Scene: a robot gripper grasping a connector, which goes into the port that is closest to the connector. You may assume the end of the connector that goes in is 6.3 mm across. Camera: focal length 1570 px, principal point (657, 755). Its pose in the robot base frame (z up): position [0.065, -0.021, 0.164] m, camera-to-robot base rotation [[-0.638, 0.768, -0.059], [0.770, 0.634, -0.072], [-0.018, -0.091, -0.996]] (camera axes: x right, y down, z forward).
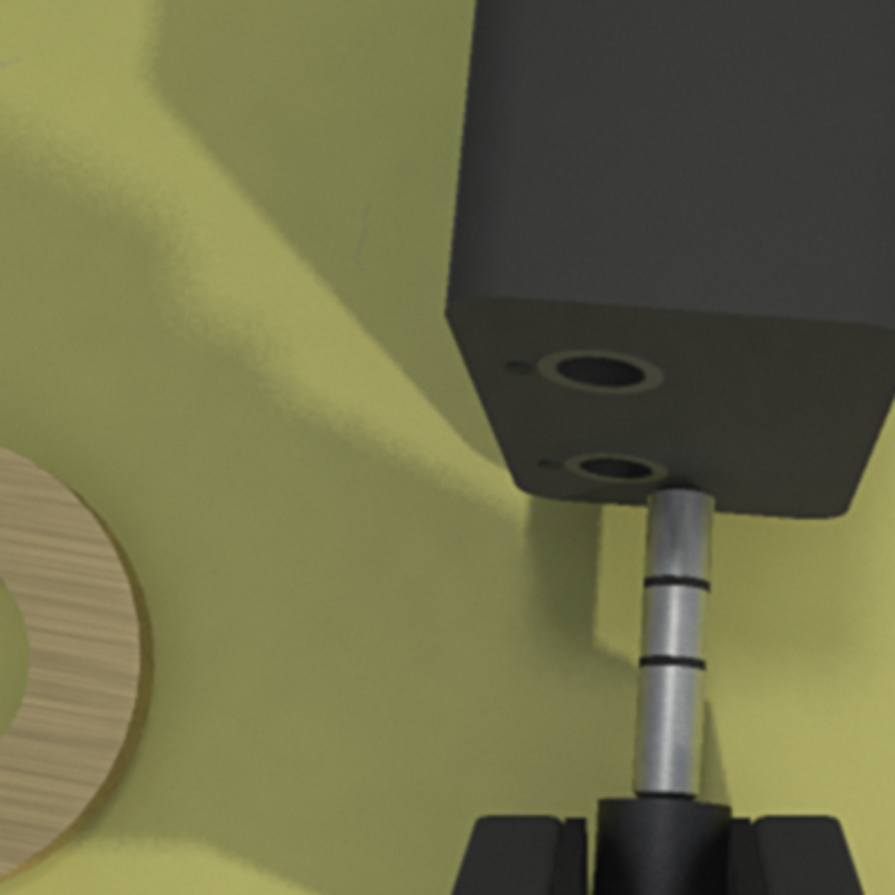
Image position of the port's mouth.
(616, 468)

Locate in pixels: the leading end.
(682, 488)

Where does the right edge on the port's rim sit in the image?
(653, 471)

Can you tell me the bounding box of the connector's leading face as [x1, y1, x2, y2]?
[659, 482, 705, 495]

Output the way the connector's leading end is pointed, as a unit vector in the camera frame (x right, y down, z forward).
[0.05, -0.99, 0.09]

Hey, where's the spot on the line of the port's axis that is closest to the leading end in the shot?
(615, 480)

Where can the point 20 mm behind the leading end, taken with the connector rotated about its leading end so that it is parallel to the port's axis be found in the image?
(664, 696)

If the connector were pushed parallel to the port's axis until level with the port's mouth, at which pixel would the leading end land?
(683, 477)

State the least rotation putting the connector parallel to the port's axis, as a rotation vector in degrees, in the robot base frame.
[0, 0, -2]

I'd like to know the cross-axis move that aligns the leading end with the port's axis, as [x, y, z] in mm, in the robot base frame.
[3.6, -5.2, 1.3]

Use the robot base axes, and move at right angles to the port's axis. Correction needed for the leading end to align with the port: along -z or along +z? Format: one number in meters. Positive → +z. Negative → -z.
0.001

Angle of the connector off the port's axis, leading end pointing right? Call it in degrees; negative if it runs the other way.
-2

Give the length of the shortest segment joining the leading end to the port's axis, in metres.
0.006
